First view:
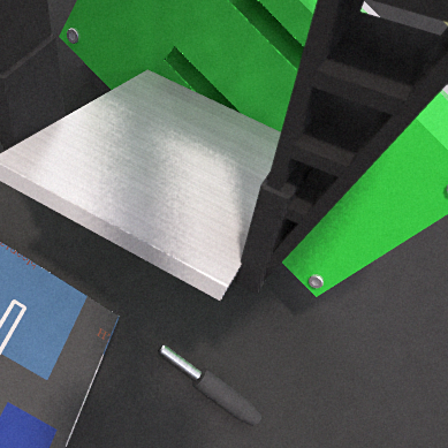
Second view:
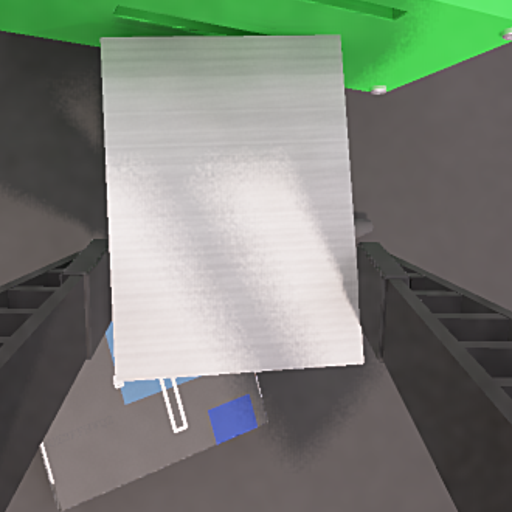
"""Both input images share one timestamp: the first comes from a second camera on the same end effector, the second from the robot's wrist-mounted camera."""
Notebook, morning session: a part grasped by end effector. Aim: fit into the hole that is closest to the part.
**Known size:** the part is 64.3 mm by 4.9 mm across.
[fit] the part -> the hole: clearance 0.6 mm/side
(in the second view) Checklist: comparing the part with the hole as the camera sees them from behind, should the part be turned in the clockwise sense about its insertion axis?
Yes
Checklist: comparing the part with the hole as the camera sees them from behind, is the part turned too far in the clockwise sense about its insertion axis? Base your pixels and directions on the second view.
No
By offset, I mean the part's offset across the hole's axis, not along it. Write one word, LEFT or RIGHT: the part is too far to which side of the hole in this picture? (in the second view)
LEFT
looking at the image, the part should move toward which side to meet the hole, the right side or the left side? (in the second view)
the right side
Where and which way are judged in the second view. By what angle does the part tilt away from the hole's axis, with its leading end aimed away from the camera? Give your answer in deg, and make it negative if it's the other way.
1
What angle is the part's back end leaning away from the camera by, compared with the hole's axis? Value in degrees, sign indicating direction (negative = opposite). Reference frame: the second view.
-1
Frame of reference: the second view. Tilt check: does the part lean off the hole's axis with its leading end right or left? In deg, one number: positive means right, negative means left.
-4
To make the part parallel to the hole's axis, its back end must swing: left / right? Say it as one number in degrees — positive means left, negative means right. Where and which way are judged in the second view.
4
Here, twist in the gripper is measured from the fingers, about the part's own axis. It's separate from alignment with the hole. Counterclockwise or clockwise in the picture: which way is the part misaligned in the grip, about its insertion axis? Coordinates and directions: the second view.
clockwise
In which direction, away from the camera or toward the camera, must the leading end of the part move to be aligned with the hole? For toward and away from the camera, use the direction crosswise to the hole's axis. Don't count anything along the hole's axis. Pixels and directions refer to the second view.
Away
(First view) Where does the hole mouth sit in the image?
(233, 118)
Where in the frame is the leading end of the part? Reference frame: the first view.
(224, 113)
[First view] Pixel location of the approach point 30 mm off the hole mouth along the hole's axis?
(197, 147)
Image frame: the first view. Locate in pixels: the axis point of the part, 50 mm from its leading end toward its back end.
(168, 165)
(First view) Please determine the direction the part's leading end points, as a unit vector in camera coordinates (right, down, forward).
[0.45, -0.52, 0.73]
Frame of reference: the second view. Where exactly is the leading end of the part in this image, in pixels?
(222, 39)
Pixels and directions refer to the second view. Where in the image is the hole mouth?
(233, 33)
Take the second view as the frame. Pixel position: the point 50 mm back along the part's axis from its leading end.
(232, 222)
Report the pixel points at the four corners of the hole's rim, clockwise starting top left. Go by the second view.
(118, 6), (340, 49), (329, 55), (112, 15)
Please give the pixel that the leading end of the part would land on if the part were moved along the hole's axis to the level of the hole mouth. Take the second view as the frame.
(222, 30)
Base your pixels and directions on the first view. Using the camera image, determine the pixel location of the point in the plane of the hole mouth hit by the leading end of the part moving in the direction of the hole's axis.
(227, 111)
